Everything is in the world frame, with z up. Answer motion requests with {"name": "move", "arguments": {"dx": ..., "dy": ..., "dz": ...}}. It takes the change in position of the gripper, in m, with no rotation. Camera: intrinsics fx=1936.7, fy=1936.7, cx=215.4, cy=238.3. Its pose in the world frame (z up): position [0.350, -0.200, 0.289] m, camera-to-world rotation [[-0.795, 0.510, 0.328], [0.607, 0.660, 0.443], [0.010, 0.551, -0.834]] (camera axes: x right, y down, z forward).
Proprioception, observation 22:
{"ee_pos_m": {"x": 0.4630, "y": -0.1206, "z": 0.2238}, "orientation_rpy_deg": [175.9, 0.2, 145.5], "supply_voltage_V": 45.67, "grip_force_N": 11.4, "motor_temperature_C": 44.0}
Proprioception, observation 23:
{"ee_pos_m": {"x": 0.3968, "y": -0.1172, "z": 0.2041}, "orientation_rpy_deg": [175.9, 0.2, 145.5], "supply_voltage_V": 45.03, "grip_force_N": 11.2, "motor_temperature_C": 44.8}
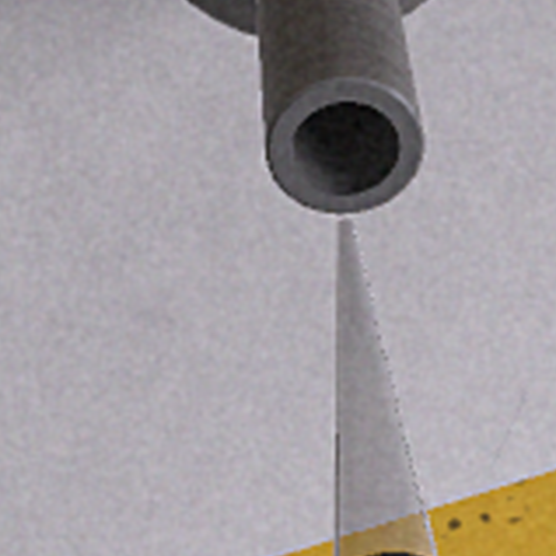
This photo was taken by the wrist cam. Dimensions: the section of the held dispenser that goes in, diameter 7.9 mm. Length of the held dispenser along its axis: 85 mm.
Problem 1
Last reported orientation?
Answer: [175.9, 0.2, 145.5]
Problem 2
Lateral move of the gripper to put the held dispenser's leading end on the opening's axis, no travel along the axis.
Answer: {"name": "move", "arguments": {"dx": -0.0043, "dy": -0.0060, "dz": 0.0000}}
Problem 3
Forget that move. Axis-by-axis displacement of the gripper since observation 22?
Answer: {"x": -0.0662, "y": 0.0034, "z": -0.0197}
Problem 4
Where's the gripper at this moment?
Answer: {"x": 0.3968, "y": -0.1172, "z": 0.2041}
